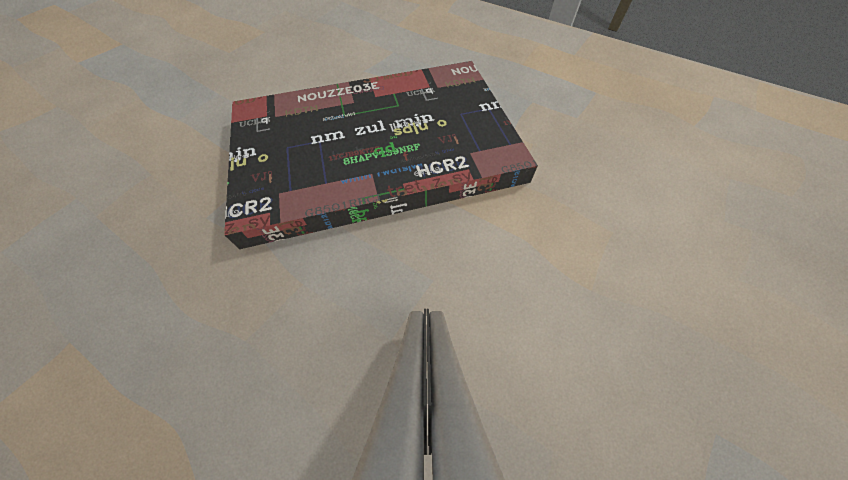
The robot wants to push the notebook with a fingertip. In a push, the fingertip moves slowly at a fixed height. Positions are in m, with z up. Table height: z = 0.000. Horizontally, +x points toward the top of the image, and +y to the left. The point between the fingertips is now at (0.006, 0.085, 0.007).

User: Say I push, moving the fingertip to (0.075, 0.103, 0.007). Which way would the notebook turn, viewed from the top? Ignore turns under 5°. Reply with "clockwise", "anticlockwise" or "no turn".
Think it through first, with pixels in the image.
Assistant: The push goes from (426, 325) to (386, 174).
In the image, it goes mostly up.
The center of mass is at (374, 140).
The push's line passes through the center of mass.
Pushing up, through the center of mass, slides it with almost no turn.
Answer: no turn
